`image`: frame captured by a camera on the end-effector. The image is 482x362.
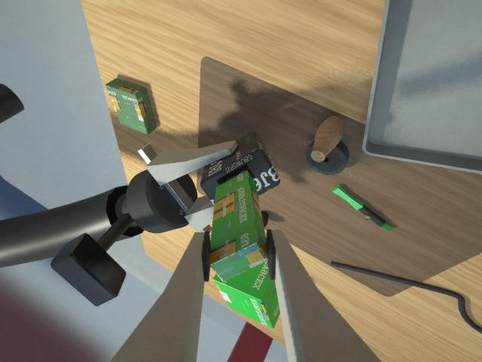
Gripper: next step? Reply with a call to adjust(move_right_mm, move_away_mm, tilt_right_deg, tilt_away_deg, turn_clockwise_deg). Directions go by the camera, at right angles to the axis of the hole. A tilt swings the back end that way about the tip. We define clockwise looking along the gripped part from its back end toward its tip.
adjust(0.1, 0.1, 0, 0, 0)
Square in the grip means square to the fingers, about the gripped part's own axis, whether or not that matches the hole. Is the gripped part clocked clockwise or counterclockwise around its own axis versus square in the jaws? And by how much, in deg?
29 deg counterclockwise
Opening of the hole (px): (235, 179)
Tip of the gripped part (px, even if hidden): (236, 185)
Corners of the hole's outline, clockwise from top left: (216, 180), (246, 163), (255, 178), (225, 194)
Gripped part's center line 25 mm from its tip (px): (236, 201)
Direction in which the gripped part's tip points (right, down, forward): [-0.01, -0.41, 0.91]
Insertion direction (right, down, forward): [-0.01, -0.41, 0.91]
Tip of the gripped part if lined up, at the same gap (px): (236, 185)
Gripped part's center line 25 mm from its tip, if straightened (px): (236, 201)
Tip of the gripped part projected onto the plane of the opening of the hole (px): (235, 179)
